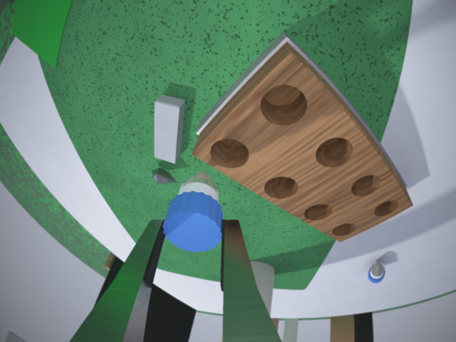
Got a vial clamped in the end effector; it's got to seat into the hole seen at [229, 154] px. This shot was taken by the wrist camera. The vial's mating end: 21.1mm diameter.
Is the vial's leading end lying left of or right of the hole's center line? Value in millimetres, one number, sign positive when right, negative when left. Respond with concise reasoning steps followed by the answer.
Tip at (202, 174), hole at (229, 154)
Gap along the axis ≈ 5.2 mm
Pushed straight in, it lands at (204, 168)
Its miss has a component of 21.1 px left
Scale that way ≈ 1.68 px/mm
Offset = 21.1 / 1.68 = 12.6 mm
Final answer: -12.6
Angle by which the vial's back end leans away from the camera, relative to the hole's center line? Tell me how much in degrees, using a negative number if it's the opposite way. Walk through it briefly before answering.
If it were straight, the vial would be seen about 49° from end-on
It's seen about 34° from end-on
Its back end leans 49 - 34 = 15° towards the camera, so its tip points away from the camera
Final answer: -15
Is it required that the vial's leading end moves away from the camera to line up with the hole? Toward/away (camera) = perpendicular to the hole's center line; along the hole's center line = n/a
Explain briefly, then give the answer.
Tip at (202, 174), hole at (229, 154)
Gap along the axis ≈ 5.2 mm
Pushed straight in, it lands at (204, 168)
Its miss has a component of 19.8 px away from the camera
Scale that way ≈ 1.19 px/mm
Offset = 19.8 / 1.19 = 16.6 mm
Final answer: No
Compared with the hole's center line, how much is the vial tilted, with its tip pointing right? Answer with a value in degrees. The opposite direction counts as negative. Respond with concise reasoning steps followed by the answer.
Tip at (202, 174)
30 mm back along its center line: (196, 207)
If it were straight, that would be at (191, 216)
The difference has a component of 3.6 px right
At about 1.96 px/mm, that's 3.6 / 1.96 = 1.8 mm
Its back end leans asin(1.8 / 30) = 3° that way, so its tip points left
Final answer: -3
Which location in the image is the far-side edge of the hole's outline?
(225, 167)
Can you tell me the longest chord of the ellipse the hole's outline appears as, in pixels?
39 px
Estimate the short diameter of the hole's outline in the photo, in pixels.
29 px
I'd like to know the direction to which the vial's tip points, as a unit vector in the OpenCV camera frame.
[-0.04, -0.50, 0.87]
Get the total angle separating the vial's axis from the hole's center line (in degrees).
16°
